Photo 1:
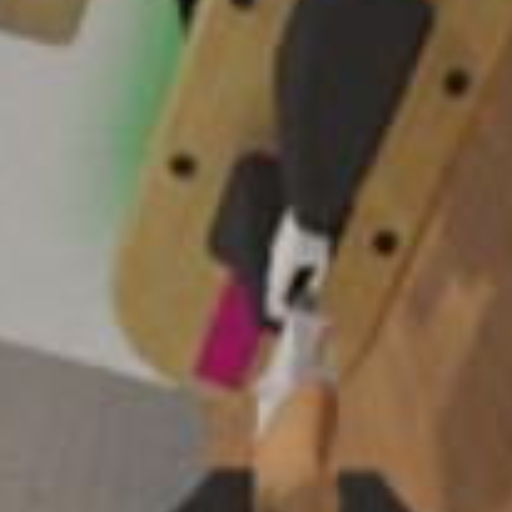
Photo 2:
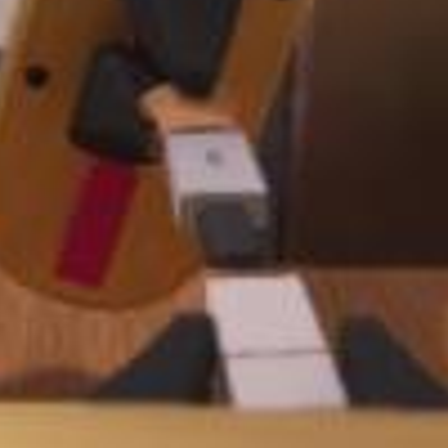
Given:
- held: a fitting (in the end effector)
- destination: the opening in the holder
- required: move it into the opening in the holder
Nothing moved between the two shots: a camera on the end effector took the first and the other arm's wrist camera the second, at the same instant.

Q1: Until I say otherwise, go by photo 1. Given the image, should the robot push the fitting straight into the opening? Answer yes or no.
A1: No. Move the fitting 1 mm away from the camera. Then slide it straight in.
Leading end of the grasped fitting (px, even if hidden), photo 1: (297, 309)
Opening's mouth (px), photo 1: (298, 287)
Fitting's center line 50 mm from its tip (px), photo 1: (293, 471)
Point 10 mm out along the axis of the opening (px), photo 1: (297, 311)
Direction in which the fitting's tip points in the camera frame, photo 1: [-0.01, -0.41, 0.91]
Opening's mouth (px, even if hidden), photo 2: (253, 299)
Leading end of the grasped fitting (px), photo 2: (238, 261)
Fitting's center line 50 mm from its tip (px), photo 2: (200, 137)
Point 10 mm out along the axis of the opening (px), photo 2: (243, 265)
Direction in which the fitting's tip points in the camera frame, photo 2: [0.17, 0.42, -0.89]
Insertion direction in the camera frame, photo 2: [0.16, 0.42, -0.89]
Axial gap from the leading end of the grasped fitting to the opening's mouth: 11 mm
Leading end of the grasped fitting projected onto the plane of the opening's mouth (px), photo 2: (249, 298)
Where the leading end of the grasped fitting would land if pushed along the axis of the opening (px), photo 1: (298, 284)

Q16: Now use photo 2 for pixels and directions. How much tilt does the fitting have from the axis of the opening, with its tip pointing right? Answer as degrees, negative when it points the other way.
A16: +0.3

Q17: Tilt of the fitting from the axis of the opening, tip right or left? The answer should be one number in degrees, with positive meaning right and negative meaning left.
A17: +0.3

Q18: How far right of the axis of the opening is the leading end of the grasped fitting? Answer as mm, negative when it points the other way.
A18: 0
